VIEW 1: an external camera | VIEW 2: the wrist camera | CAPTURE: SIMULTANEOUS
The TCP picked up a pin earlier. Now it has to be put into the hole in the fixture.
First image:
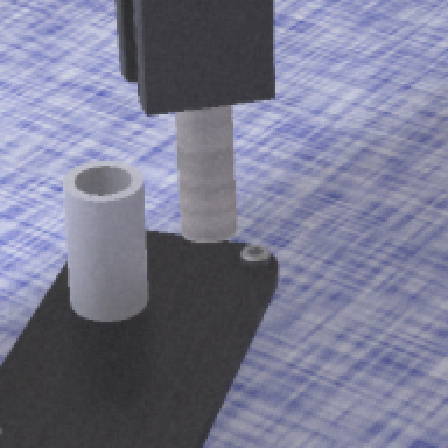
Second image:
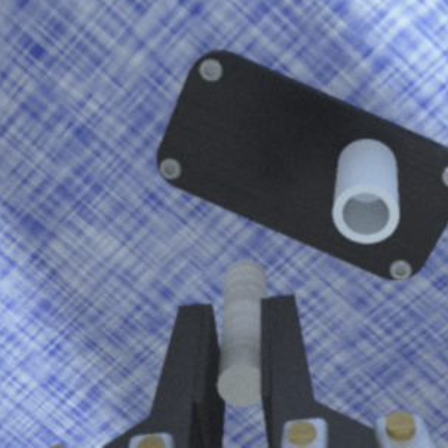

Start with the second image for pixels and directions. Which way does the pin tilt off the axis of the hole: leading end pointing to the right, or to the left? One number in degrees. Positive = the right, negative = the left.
-8
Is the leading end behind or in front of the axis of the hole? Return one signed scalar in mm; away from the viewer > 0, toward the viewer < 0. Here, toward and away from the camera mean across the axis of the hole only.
20.7
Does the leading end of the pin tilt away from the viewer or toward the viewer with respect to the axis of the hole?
away
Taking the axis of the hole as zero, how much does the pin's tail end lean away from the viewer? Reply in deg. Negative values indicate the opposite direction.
-2
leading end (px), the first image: (209, 231)
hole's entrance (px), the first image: (103, 180)
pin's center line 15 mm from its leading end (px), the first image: (205, 153)
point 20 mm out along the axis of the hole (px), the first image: (98, 87)
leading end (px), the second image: (245, 277)
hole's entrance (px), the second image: (365, 214)
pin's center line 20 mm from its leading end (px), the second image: (244, 326)
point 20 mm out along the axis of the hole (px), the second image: (364, 258)
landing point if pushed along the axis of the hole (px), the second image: (248, 268)
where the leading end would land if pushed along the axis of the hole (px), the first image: (209, 251)
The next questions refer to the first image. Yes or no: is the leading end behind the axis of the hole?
no
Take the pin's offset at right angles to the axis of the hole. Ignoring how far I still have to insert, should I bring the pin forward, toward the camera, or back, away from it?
I should bring it back.
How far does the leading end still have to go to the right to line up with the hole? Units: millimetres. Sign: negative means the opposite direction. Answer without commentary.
-19.3
